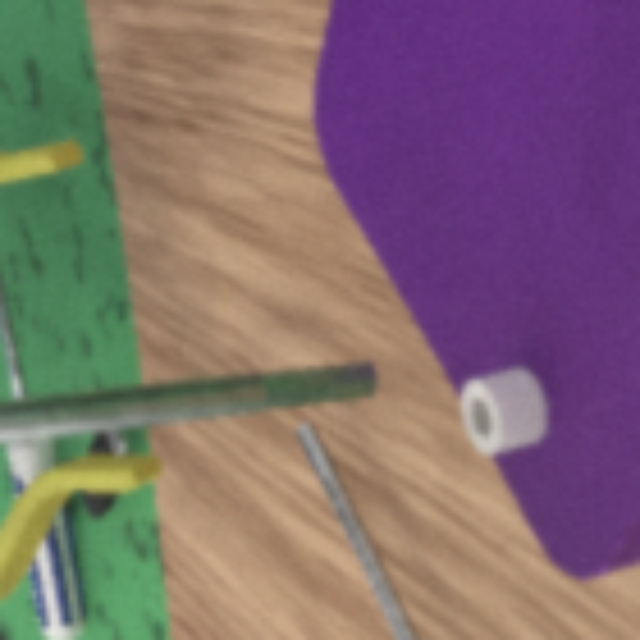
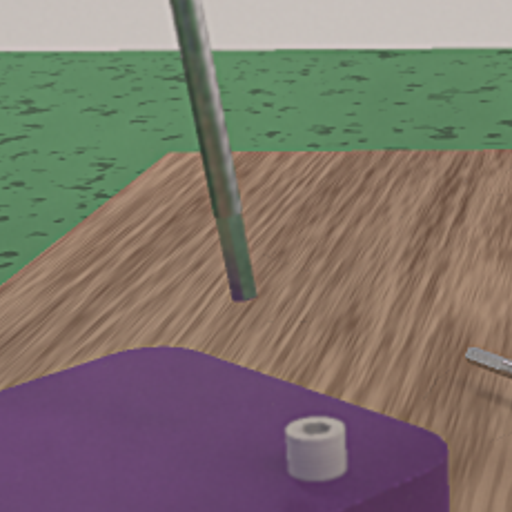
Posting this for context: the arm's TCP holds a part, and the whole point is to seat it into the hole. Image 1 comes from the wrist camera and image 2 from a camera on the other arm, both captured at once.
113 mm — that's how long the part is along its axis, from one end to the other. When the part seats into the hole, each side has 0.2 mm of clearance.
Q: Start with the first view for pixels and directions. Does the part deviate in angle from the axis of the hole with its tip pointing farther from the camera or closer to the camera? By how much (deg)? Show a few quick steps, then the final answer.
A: If it were straight, the part would be seen about 64° from end-on
It's seen about 66° from end-on
Its tail end leans 66 - 64 = 2° farther from the camera, so its tip points closer to the camera
Answer: closer, 2°
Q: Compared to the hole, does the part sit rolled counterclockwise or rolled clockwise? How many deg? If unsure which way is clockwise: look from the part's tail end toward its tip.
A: Can't tell exactly from this view: somewhere between 7° clockwise and 35° counterclockwise. A closer look or another angle would help.
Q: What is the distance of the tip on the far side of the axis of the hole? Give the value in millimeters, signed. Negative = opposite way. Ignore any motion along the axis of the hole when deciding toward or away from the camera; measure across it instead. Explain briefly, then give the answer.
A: The first view: tip at (370,378), hole at (481,417)
The second view: tip at (245,297), hole at (315,428)
Let g be the gap along the axis, d the offset away from the first view's camera, and s the offset downward in the first view
s ≈ -5.5 mm
In the first view it looks 8.0 mm out along the axis: 0.88 g + 0.48 d + 0.01 s = 8.0
In the second view it looks 15.2 mm out along the axis: 0.92 g - 0.38 d + 0.07 s = 15.2
Solving: g = 13.6 mm, d = -8.1 mm
Answer: -8.1
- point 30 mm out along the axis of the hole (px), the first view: (175,501)
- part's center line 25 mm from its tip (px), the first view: (79,412)
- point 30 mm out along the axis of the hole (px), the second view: (299,163)
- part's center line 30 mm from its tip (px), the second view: (191,30)
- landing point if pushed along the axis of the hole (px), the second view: (253,409)
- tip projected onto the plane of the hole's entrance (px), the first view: (508,342)
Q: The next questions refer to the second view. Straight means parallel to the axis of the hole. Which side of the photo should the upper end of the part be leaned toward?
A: The right.
